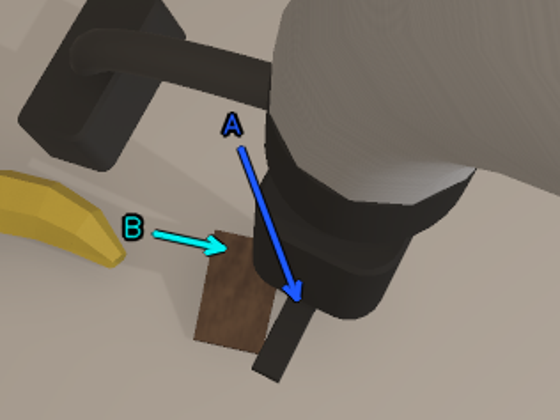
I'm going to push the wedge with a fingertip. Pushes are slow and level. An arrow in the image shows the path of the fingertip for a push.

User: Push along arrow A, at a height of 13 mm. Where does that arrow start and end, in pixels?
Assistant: From [241, 148] to [297, 298]

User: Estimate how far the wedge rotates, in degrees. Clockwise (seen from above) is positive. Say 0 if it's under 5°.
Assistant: 48
